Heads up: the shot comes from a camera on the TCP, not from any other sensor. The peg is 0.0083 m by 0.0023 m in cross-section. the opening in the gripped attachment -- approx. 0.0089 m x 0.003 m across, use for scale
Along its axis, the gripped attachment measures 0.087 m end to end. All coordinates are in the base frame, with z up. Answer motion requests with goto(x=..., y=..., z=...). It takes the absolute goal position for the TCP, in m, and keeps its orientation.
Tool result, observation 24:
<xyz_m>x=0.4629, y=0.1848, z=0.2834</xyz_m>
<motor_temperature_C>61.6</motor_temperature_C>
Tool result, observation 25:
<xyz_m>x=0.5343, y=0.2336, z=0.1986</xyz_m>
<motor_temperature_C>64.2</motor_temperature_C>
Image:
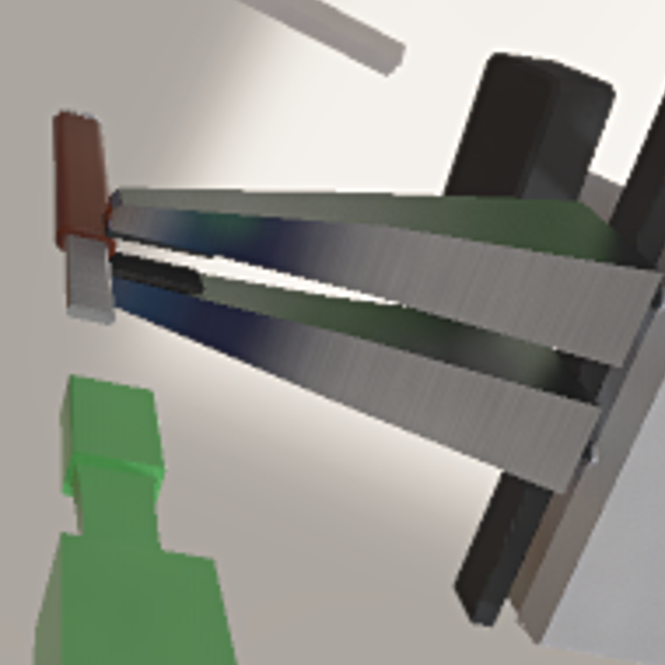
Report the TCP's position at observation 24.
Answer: x=0.4629, y=0.1848, z=0.2834
